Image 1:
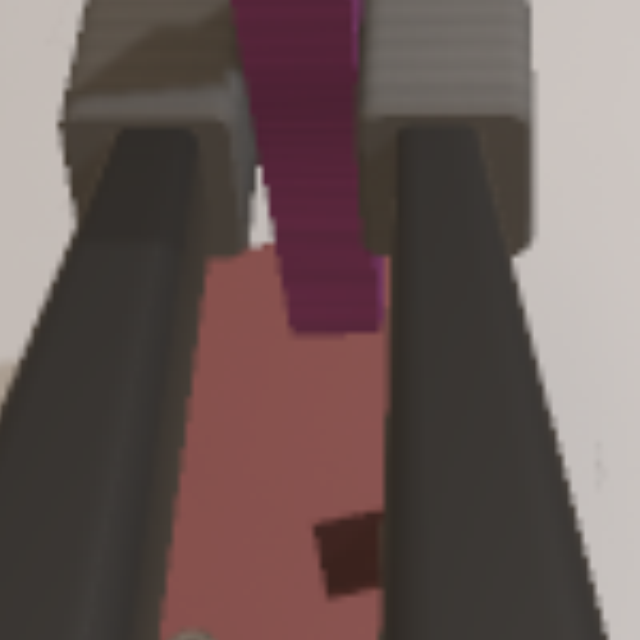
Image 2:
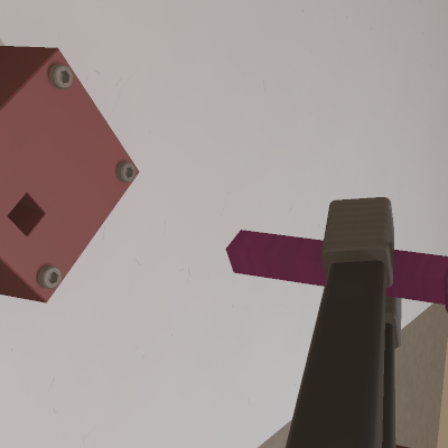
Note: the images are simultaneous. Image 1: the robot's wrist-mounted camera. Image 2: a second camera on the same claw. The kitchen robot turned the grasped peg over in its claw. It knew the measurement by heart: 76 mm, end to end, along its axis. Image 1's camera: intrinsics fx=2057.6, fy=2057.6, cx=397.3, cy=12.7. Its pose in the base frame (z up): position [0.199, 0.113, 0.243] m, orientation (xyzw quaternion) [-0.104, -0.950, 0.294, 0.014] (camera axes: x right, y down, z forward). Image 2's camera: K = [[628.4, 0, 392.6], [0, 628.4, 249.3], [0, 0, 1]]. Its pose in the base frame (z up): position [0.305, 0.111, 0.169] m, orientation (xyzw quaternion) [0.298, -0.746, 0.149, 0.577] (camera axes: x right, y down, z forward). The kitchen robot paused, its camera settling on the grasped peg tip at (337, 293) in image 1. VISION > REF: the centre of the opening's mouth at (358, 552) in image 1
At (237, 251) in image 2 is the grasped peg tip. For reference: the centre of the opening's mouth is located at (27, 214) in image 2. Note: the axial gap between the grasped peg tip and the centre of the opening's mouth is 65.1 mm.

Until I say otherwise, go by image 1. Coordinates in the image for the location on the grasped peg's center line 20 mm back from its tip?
(321, 172)
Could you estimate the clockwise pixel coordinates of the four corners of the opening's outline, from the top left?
(312, 524), (388, 507), (404, 581), (327, 598)
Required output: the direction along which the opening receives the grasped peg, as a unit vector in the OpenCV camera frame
[0.03, 0.56, 0.83]
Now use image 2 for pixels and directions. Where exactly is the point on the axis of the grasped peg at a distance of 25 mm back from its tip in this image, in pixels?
(332, 264)
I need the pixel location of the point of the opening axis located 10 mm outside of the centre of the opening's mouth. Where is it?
(56, 218)
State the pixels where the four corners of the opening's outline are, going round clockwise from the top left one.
(27, 192), (45, 213), (27, 236), (7, 216)
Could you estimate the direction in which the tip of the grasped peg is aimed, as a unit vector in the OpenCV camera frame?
[-0.95, -0.12, 0.29]
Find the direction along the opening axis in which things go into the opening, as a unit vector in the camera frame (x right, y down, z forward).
[-0.95, -0.12, 0.29]
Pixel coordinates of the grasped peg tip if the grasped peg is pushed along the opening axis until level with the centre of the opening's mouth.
(27, 221)
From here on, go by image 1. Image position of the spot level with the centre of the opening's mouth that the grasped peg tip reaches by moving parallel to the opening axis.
(372, 561)
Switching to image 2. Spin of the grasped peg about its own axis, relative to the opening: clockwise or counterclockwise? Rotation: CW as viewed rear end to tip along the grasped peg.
Clockwise
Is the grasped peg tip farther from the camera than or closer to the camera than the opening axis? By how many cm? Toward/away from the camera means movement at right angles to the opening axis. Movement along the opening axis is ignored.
0.04 cm farther
